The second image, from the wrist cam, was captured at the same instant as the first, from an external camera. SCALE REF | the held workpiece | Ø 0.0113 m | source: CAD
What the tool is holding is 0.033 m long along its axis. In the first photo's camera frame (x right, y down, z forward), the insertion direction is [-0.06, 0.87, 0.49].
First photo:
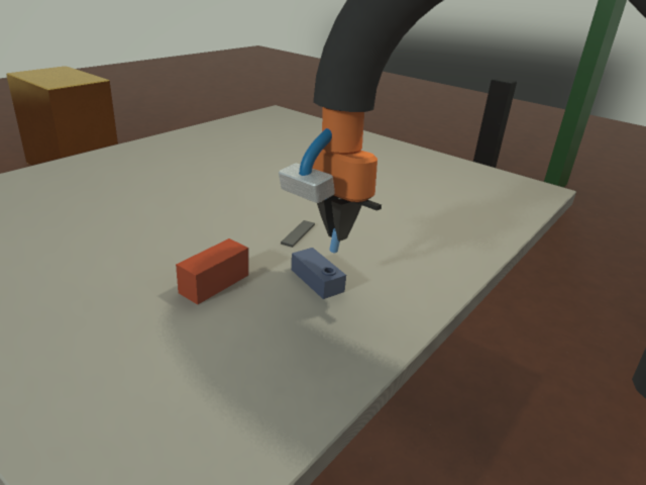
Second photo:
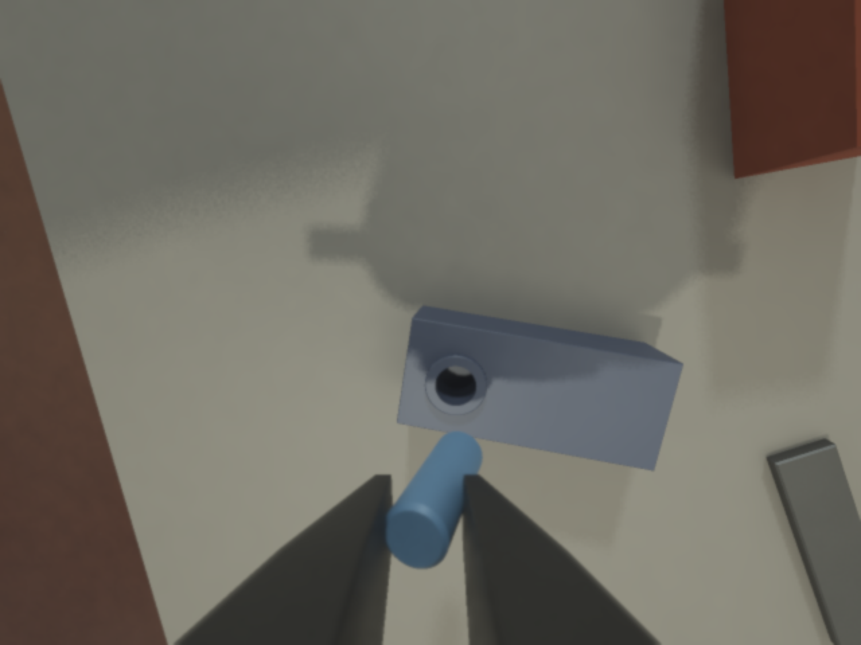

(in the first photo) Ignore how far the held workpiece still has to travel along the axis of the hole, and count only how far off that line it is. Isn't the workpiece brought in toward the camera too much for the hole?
No
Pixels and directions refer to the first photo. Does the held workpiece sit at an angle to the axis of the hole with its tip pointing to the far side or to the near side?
far side
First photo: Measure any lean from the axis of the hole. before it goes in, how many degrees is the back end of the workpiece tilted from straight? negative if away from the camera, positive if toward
+10°
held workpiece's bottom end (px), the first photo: [333, 250]
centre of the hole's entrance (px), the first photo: [329, 270]
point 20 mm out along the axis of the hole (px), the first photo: [330, 256]
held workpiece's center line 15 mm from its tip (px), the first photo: [335, 241]
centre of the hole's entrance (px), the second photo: [455, 386]
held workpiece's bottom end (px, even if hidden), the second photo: [459, 453]
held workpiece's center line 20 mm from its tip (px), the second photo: [436, 496]
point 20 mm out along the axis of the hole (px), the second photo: [452, 413]
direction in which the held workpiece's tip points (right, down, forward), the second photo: [0.28, -0.09, 0.96]
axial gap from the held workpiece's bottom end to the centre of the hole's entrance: 26 mm
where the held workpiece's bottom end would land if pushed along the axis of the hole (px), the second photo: [462, 410]
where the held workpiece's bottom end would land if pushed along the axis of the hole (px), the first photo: [332, 267]
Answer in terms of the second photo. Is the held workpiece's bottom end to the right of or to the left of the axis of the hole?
right
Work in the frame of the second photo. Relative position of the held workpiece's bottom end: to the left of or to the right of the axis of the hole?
right
